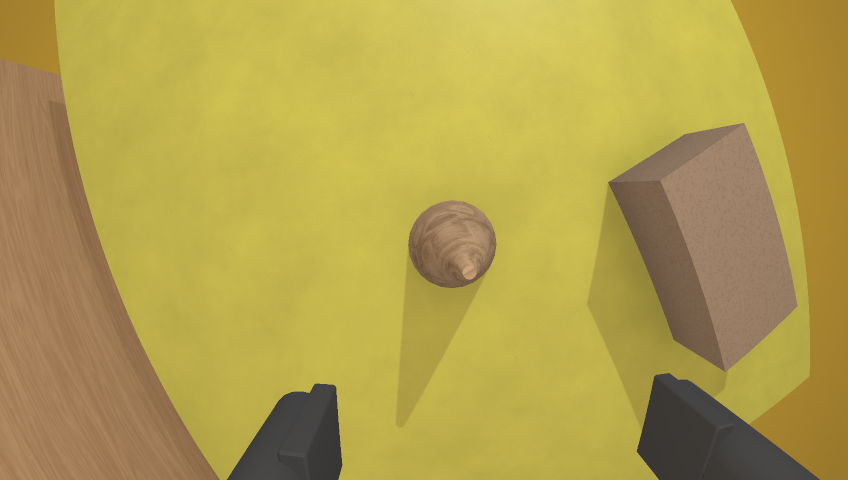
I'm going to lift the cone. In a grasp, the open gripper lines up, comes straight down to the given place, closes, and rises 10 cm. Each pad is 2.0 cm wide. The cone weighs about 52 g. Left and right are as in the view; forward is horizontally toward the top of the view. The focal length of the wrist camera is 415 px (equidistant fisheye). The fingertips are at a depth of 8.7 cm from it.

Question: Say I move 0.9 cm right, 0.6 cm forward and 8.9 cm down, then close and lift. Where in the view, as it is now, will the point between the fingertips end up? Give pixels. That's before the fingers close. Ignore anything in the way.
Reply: [486, 303]

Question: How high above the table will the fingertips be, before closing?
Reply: 9.2 cm

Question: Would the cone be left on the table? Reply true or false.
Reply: true

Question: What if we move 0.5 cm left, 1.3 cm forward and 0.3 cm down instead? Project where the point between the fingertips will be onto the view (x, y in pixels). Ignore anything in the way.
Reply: [483, 373]

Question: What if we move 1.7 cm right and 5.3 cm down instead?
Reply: [523, 346]

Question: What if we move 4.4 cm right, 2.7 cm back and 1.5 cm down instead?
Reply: [624, 462]

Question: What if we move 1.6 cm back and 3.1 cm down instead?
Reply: [481, 420]

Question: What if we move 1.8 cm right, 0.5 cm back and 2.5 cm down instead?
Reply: [545, 394]

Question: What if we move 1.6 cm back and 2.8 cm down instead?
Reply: [481, 424]
